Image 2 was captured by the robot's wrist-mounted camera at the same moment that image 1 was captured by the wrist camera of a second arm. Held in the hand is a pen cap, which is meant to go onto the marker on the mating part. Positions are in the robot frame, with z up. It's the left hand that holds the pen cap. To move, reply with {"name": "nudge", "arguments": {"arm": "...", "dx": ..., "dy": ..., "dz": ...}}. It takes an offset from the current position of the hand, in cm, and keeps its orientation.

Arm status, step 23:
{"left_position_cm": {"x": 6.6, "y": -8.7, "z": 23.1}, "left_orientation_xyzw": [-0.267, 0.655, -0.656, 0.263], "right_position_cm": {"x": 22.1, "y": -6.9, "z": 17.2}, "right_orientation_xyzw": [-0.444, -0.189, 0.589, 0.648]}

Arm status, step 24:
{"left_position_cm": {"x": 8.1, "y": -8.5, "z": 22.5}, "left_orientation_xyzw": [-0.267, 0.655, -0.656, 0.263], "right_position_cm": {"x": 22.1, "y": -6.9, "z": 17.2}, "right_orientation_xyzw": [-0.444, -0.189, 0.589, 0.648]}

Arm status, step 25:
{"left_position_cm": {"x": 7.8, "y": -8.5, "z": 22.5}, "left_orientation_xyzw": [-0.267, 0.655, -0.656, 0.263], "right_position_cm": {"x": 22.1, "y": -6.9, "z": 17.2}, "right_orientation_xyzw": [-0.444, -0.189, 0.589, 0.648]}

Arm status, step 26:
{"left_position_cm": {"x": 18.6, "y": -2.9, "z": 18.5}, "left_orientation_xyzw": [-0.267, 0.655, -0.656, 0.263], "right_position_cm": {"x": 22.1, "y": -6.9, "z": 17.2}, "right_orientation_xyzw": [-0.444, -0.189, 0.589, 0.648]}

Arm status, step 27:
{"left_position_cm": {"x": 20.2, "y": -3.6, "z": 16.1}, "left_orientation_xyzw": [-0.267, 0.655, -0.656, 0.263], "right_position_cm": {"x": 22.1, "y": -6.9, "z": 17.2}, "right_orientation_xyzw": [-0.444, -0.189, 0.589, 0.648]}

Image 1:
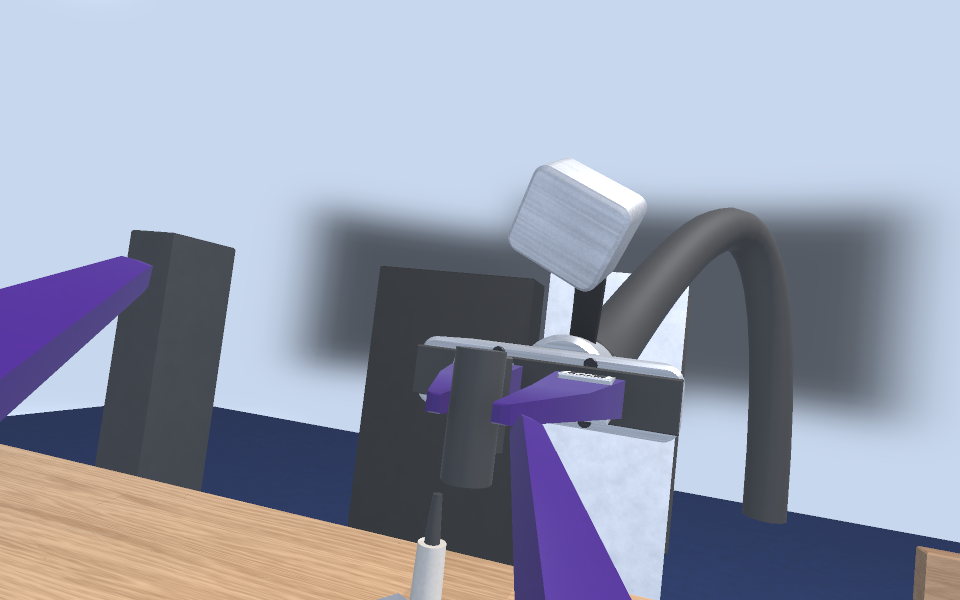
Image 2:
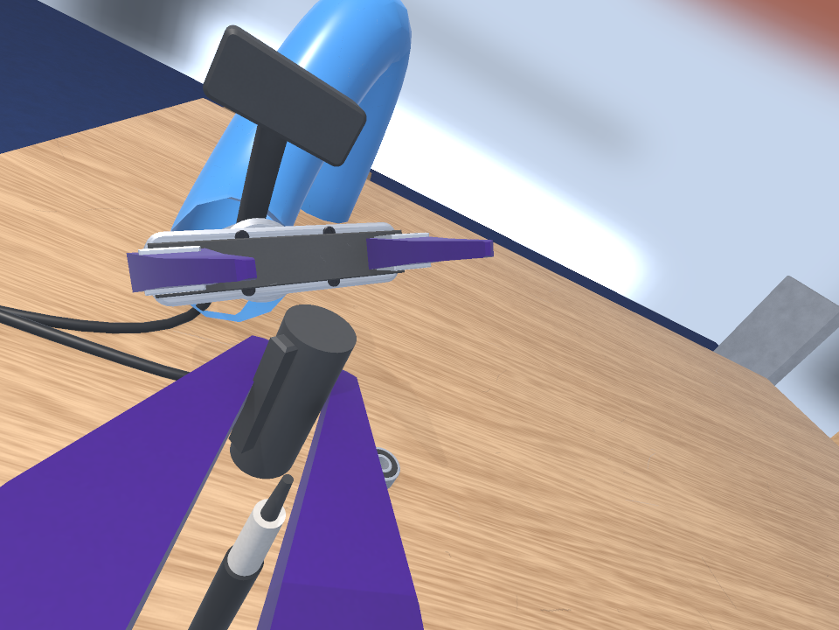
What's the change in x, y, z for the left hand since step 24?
{"x": 12.1, "y": 4.9, "z": -6.4}
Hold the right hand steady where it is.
{"name": "nudge", "arguments": {"arm": "right", "dx": 0.0, "dy": 0.0, "dz": 0.0}}
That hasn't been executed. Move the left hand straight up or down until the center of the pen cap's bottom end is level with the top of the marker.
{"name": "nudge", "arguments": {"arm": "left", "dx": 0.0, "dy": 0.0, "dz": -0.4}}
